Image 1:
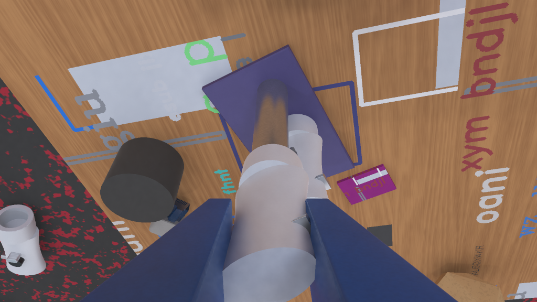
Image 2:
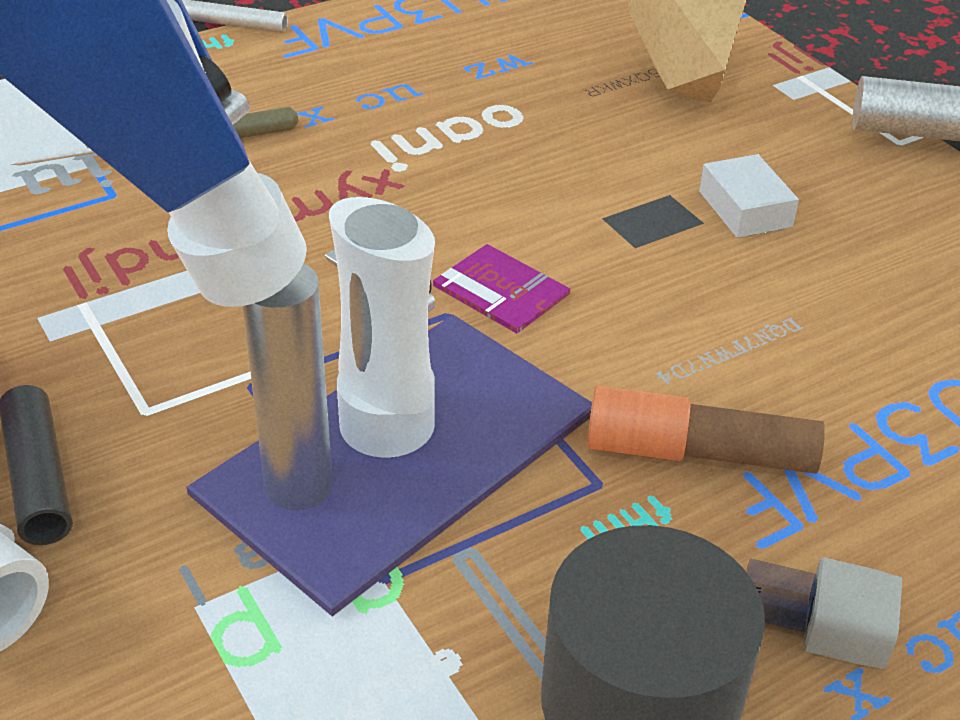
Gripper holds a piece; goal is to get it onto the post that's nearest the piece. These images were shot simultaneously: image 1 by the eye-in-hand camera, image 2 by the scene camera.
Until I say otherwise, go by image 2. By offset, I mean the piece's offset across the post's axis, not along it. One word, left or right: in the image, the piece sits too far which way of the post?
left
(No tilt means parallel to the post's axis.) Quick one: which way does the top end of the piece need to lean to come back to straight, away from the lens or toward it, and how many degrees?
Away from the lens, 3°
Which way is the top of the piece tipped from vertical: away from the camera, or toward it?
toward
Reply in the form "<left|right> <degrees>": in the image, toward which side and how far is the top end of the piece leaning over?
left 17
